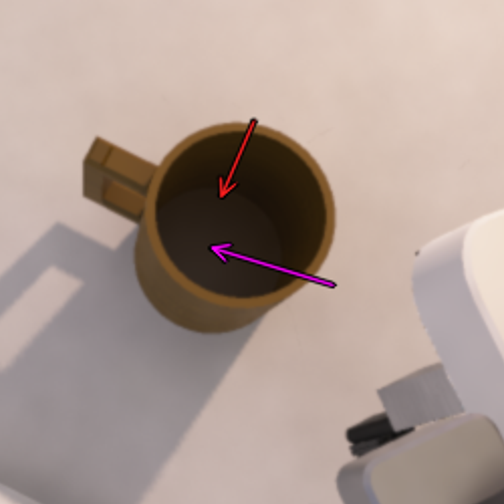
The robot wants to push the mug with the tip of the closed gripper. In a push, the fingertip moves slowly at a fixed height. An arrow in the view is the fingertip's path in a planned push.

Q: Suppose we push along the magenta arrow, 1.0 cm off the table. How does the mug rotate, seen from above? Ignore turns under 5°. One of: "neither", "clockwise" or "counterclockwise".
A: neither
